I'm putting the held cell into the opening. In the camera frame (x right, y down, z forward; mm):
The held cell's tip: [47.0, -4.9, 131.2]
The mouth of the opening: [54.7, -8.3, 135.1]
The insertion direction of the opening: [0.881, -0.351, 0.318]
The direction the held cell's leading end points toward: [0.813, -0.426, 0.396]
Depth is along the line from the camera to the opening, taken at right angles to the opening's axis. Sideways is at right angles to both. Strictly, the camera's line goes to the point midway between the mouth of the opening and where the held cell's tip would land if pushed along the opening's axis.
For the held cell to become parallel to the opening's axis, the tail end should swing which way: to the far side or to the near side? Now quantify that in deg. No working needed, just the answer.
far side, 4 degrees
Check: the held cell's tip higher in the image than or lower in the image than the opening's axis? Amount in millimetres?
0 mm
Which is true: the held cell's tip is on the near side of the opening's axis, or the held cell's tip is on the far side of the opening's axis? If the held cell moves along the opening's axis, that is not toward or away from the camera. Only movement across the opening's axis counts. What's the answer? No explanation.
near side
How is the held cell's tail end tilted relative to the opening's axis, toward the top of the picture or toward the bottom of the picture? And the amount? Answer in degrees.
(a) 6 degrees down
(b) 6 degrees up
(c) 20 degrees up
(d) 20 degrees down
a
